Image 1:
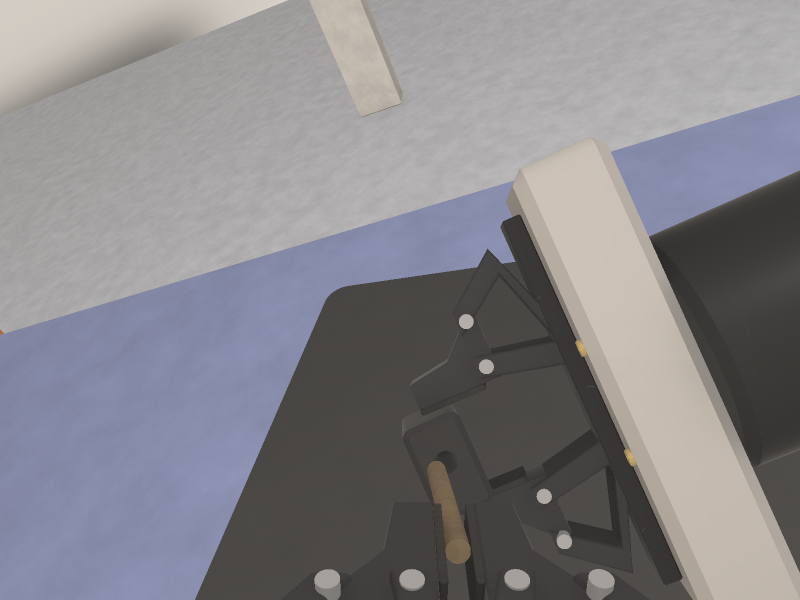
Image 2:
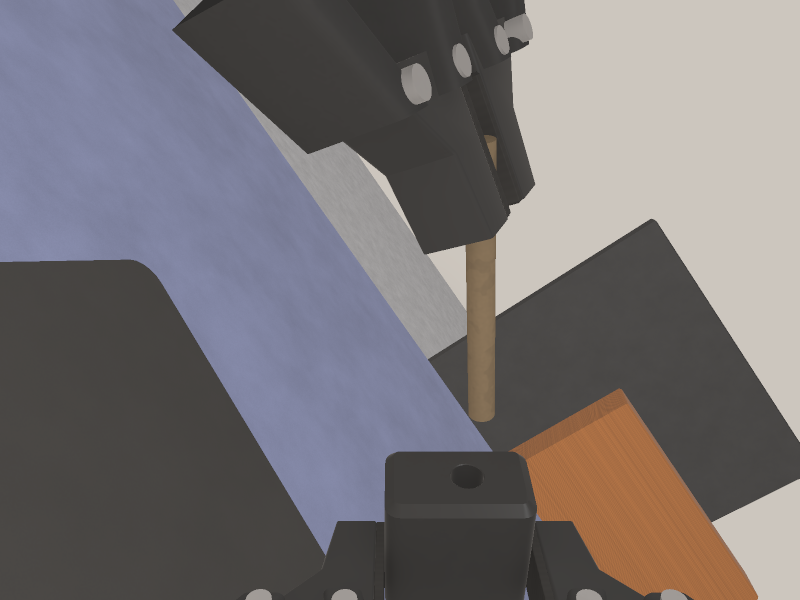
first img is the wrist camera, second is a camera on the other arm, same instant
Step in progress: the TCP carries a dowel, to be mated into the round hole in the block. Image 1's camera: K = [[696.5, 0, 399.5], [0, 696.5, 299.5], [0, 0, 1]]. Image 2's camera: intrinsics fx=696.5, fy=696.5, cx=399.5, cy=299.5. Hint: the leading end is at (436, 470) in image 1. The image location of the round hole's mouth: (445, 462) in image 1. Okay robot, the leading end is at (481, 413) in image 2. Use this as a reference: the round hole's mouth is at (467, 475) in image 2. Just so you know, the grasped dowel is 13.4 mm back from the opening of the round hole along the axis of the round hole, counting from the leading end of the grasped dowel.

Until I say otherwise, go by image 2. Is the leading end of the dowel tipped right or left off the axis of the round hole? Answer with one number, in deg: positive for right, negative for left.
4

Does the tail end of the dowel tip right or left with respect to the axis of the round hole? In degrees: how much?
Left, 4°

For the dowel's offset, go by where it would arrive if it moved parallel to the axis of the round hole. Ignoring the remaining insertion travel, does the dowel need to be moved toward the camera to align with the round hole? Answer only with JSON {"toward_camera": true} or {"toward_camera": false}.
{"toward_camera": true}

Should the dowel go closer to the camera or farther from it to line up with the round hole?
Closer

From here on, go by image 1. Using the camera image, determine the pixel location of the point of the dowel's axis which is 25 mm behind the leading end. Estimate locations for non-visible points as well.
(444, 501)

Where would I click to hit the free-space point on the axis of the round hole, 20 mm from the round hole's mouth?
(451, 479)

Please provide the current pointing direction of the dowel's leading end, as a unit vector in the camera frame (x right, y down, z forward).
[-0.03, -0.05, 1.00]

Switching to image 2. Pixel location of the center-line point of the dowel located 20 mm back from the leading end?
(481, 324)

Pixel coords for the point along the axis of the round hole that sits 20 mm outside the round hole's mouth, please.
(473, 395)

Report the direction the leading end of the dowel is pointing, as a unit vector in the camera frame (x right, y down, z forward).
[0.06, 0.87, 0.48]

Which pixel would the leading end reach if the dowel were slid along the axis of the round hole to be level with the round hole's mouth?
(477, 465)

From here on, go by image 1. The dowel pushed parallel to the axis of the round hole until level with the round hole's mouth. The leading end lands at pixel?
(433, 459)
